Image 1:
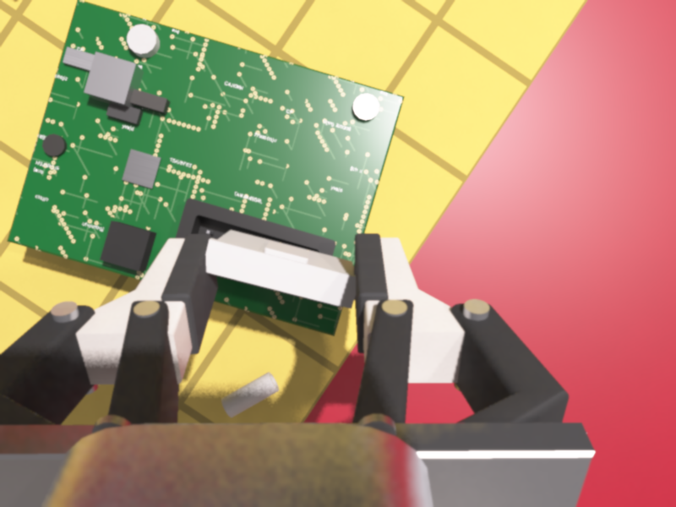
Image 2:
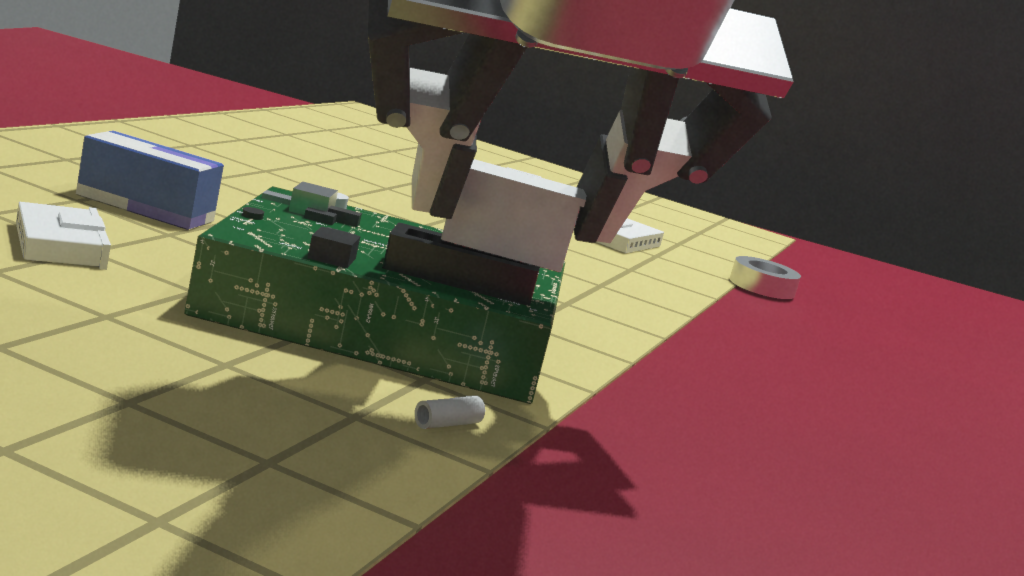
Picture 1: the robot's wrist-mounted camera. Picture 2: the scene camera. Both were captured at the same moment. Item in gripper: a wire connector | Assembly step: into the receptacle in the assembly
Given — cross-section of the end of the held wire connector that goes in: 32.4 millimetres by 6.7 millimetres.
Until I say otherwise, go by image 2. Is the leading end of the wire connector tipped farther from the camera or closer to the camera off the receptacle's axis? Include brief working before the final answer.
If it were straight, the wire connector would be seen about 76° from end-on
It's seen about 67° from end-on
Its tail end leans 76 - 67 = 9° closer to the camera, so its leading end points farther from the camera
=> Farther
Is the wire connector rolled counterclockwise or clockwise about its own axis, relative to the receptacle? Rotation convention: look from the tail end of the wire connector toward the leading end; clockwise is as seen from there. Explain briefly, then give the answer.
Across its leading end, its midline runs from (442, 235) to (561, 268)
Matched to the receptacle, that would run from (442, 234) to (561, 269)
So it's rolled about 2° counterclockwise
=> Counterclockwise
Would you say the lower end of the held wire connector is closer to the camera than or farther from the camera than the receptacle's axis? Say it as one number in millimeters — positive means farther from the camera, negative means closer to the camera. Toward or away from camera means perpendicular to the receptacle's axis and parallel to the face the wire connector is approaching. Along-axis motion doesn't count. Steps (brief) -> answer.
Leading end at (502, 252), receptacle at (467, 246)
Gap along the axis ≈ 1.0 mm
Pushed straight in, it lands at (501, 255)
Its miss has a component of 1.0 px closer to the camera
Scale that way ≈ 0.95 px/mm
Offset = 1.0 / 0.95 = 1.1 mm
=> -1.1
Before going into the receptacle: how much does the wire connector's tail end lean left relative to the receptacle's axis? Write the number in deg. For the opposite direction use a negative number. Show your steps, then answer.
Leading end at (502, 252)
20 mm back along its center line: (521, 182)
If it were straight, that would be at (519, 178)
The difference has a component of 1.8 px right
At about 3.9 px/mm, that's 1.8 / 3.9 = 0.5 mm
Its tail end leans asin(0.5 / 20) = 1° that way, so its leading end points left
=> -1
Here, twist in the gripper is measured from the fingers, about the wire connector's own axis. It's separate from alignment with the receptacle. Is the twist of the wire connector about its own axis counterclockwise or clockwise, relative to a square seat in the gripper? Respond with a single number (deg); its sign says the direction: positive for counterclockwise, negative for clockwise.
-15
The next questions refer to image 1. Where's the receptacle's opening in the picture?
(254, 245)
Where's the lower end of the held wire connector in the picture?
(288, 258)
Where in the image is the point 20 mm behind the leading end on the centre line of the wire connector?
(281, 273)
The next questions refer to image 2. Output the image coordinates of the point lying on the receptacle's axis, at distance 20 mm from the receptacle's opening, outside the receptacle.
(484, 173)
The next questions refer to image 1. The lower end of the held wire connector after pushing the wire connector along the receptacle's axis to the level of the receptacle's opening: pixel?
(288, 258)
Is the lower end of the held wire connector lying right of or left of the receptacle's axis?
Right
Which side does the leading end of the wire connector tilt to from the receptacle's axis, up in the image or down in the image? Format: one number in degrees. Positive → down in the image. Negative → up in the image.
-9
